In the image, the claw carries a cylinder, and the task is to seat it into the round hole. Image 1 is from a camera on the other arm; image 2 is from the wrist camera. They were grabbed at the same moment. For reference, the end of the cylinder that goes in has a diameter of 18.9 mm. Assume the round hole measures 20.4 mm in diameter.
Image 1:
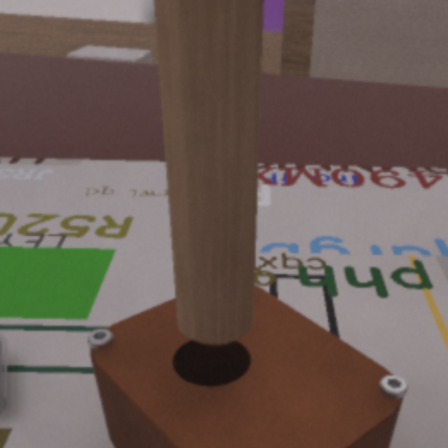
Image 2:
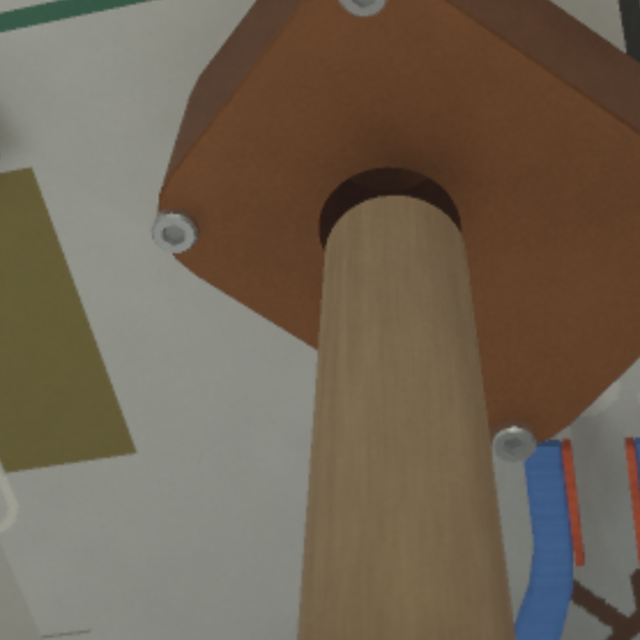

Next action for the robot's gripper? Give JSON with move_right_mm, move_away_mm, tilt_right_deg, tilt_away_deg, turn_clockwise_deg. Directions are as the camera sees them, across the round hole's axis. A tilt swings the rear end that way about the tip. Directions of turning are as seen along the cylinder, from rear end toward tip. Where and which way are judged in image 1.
{"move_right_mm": -1.3, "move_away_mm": -2.0, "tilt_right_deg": -1, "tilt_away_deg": -2, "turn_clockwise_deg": 0}
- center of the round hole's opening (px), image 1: (211, 359)
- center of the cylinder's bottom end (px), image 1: (215, 327)
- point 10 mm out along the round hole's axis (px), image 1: (210, 328)
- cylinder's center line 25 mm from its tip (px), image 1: (213, 234)
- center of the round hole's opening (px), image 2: (389, 229)
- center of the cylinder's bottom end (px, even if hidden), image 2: (395, 250)
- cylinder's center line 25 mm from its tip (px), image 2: (398, 361)
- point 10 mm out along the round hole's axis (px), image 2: (390, 269)
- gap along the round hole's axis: 8.8 mm
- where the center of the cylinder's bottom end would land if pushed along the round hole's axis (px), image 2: (394, 216)
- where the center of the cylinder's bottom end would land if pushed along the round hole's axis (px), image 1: (216, 354)
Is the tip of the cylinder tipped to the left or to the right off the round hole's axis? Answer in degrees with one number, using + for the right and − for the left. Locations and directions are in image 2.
0
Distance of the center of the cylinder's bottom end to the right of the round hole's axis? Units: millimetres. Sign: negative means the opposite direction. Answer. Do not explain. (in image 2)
0.7
